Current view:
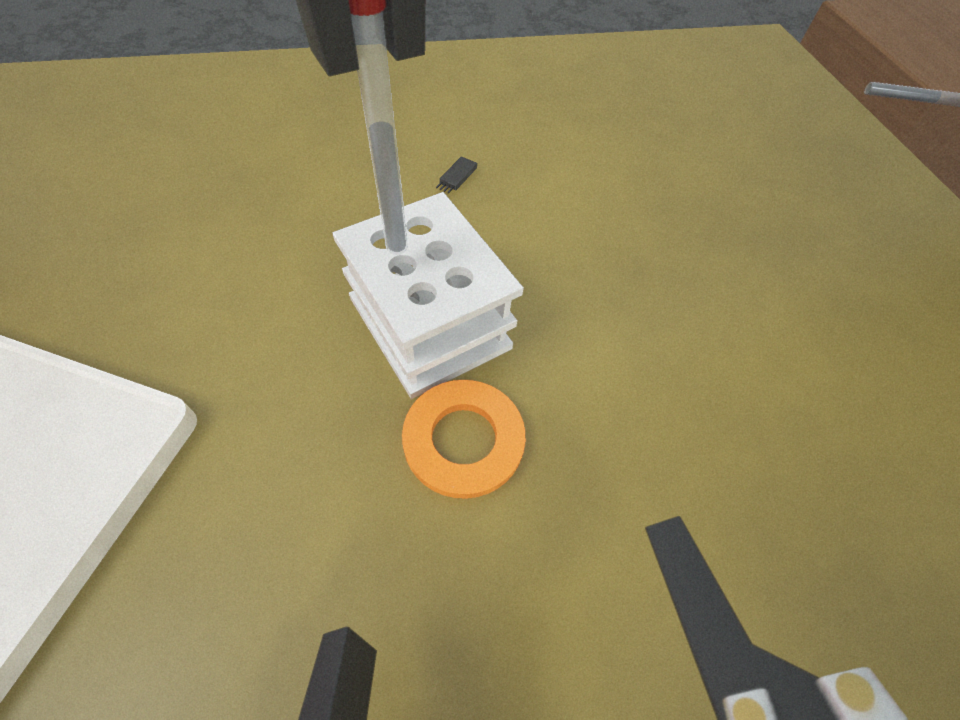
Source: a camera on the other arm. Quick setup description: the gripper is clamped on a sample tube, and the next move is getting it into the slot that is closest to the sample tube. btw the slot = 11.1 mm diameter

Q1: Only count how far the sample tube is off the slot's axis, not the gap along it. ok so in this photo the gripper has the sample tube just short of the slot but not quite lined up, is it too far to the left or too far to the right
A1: too far to the left
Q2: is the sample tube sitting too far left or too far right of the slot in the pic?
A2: too far left
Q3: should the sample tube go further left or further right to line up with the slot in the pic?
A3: further right
